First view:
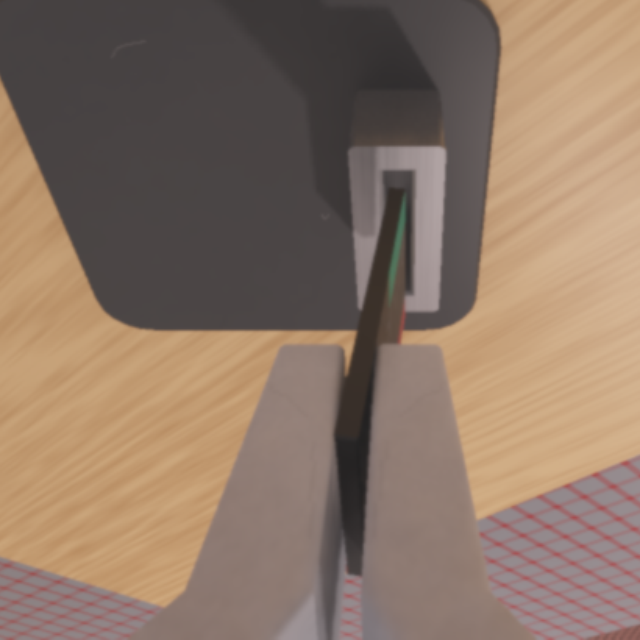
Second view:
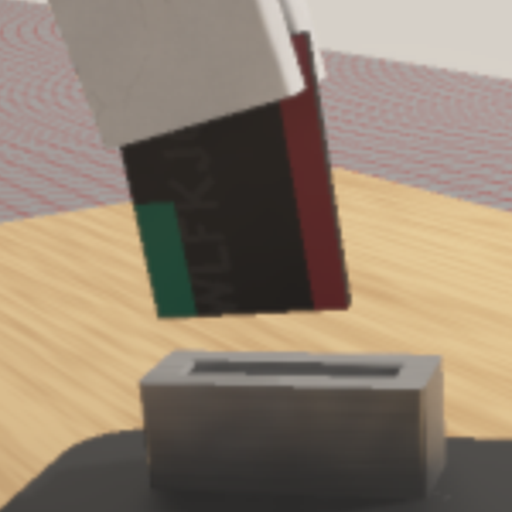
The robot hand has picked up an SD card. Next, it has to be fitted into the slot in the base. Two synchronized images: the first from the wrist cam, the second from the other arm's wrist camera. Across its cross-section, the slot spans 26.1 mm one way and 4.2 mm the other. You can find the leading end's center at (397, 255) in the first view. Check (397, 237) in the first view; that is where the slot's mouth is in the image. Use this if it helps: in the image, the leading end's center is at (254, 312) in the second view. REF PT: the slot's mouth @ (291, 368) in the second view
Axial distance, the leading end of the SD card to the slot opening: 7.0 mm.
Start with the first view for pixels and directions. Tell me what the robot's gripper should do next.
Tilt the SD card's tail end 7.0° right and 3.5° farther from the camera, pivoting on its leading end. Shift the SD card 0.004 m farther from the camera. Then guide it straight in.
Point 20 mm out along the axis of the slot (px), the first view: (396, 362)
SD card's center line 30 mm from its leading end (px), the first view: (355, 491)
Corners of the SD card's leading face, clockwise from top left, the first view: (389, 186), (405, 187), (405, 315), (390, 314)
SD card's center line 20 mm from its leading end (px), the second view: (223, 149)
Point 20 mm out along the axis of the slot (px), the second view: (278, 204)
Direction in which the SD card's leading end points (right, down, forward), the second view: [0.14, 0.87, 0.48]
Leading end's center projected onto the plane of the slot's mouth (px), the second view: (258, 367)
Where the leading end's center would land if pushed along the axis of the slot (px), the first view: (398, 218)
